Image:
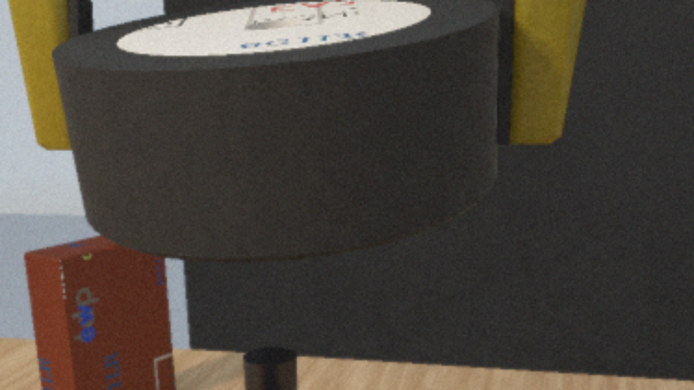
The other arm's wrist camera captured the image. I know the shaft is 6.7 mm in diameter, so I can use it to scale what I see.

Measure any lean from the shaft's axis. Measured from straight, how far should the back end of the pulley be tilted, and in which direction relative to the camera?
9°, away from the camera
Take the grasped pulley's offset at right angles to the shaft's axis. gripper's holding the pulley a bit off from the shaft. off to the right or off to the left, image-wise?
to the right
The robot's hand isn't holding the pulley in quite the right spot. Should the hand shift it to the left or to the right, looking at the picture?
It should shift it to the left.
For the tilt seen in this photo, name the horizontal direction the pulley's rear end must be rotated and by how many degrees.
Right, 4°
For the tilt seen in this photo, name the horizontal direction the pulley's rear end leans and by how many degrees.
Left, 4°
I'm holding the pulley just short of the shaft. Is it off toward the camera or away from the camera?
It's off away from the camera.
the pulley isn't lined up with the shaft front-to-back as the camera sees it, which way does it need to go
forward, toward the camera
